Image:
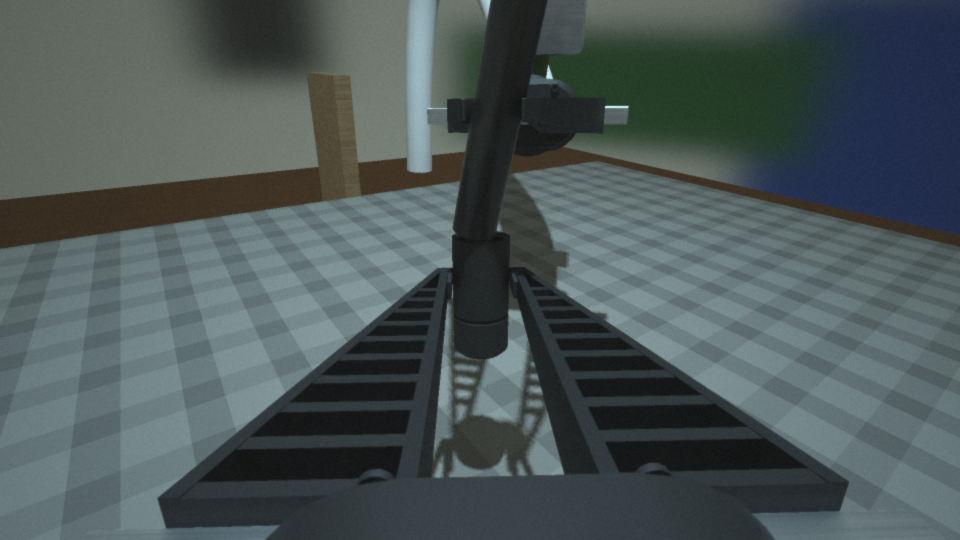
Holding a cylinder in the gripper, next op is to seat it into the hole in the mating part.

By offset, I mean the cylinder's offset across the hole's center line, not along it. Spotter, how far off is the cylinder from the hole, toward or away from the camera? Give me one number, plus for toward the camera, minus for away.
+3.8 mm

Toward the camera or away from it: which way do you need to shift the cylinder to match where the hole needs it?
Away

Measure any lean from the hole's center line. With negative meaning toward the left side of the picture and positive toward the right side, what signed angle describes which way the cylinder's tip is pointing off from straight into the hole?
-10°

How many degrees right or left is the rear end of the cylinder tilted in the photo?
10° right.

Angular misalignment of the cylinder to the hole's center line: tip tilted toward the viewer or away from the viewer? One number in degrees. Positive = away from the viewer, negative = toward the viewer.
11
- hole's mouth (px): (481, 236)
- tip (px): (473, 233)
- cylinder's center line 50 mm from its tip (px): (499, 100)
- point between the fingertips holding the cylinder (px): (493, 110)
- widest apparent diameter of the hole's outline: 43 px
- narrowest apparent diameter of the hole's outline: 11 px
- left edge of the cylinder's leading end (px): (455, 231)
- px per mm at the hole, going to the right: 2.5
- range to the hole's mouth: 17.7 cm
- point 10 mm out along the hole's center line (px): (481, 211)
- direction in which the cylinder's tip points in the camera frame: [-0.18, 0.86, 0.48]
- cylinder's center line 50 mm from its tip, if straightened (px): (472, 96)
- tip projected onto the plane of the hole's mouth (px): (473, 238)
